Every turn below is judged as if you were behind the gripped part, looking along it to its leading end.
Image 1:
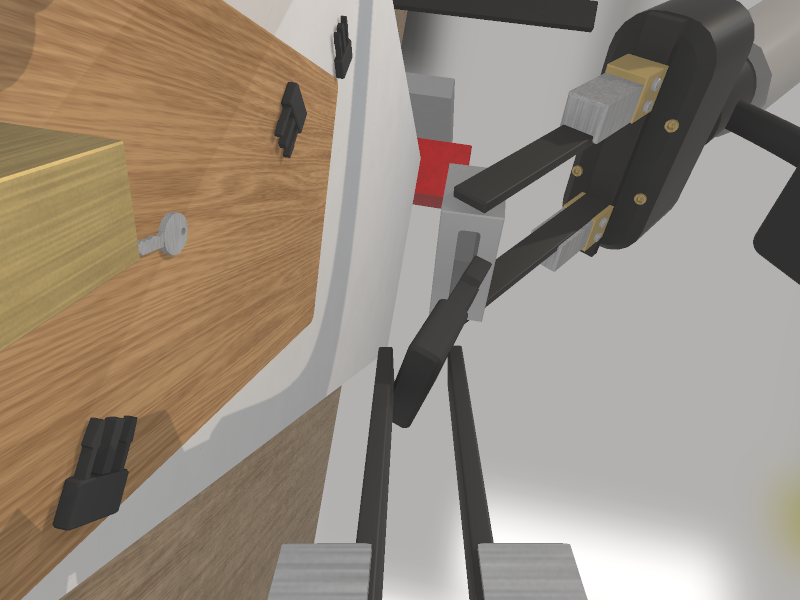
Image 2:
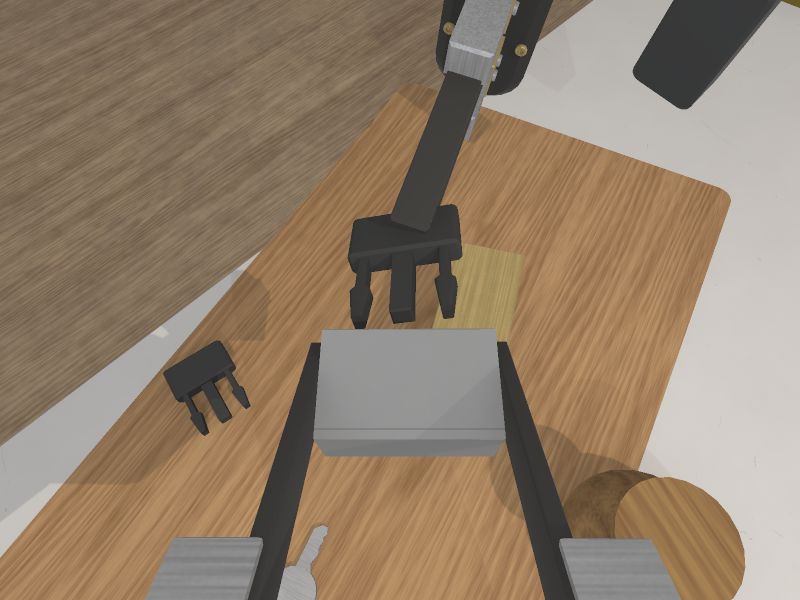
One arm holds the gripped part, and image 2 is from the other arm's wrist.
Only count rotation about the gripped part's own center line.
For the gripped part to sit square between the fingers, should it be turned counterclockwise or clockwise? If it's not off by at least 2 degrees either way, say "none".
Counterclockwise
